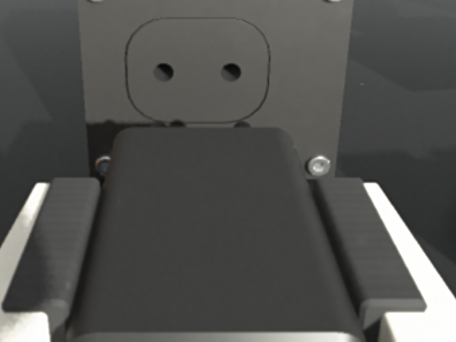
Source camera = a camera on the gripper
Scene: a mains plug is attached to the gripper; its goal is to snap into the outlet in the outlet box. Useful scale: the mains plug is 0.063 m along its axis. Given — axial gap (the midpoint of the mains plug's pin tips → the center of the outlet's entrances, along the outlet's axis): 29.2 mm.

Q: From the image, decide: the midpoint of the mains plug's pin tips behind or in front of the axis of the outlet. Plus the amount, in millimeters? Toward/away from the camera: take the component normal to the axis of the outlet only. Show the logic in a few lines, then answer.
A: Tip at (200, 128), outlet at (197, 72)
Gap along the axis ≈ 29.2 mm
Pushed straight in, it lands at (197, 74)
Its miss has a component of 2.0 px away from the viewer
Scale that way ≈ 3.24 px/mm
Offset = 2.0 / 3.24 = 0.6 mm
Answer: 0.6 mm behind
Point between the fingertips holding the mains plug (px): (205, 242)
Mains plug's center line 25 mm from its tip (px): (203, 200)
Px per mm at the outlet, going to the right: 3.5
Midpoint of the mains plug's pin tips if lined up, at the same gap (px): (200, 126)
